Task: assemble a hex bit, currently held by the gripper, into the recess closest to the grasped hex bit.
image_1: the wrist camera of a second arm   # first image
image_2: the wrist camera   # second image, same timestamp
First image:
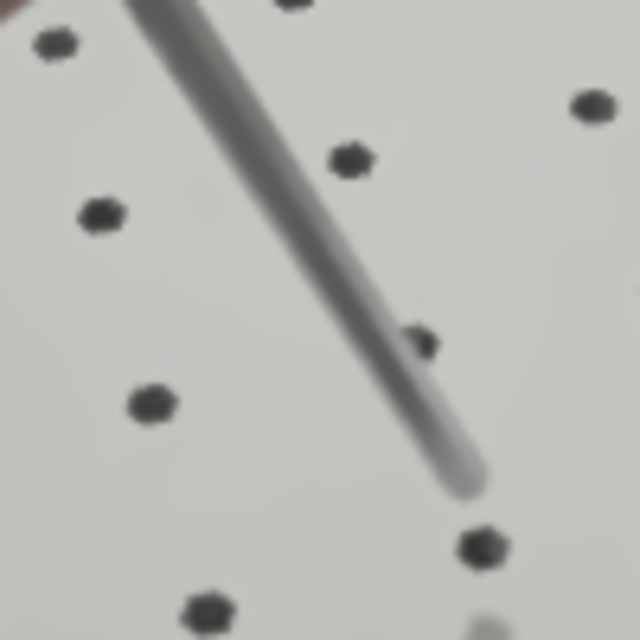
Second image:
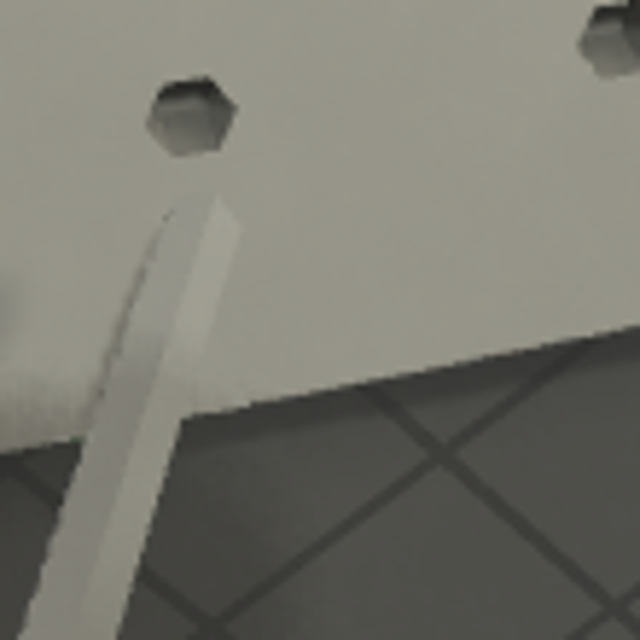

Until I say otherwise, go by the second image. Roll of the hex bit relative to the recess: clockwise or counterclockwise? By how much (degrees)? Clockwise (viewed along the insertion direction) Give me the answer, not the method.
0 degrees
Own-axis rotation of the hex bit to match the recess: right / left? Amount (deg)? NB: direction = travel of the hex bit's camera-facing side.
0 degrees
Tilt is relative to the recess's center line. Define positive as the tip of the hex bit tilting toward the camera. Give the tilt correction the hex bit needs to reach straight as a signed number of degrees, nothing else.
6
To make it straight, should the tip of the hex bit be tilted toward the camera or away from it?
The tip should be tilted 6° toward the camera.
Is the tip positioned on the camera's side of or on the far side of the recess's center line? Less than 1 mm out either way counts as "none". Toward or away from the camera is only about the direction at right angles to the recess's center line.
none
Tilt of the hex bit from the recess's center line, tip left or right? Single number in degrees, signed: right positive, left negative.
18
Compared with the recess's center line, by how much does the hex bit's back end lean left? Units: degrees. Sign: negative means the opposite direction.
18
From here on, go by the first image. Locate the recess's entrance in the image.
(482, 548)
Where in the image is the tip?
(468, 483)
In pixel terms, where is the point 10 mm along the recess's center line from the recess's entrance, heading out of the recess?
(479, 459)
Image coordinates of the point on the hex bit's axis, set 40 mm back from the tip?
(209, 79)
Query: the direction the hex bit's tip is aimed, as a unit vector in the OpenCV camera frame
[0.35, 0.49, 0.80]
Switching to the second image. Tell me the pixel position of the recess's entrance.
(191, 117)
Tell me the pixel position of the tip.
(202, 225)
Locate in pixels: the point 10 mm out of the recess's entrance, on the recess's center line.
(230, 235)
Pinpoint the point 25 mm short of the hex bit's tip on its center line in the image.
(83, 585)
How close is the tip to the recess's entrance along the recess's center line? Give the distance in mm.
8.2 mm
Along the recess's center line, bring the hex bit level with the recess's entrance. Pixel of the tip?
(171, 129)
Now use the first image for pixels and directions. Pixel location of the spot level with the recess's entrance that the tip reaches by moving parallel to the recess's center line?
(471, 556)
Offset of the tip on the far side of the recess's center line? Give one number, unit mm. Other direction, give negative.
-0.6
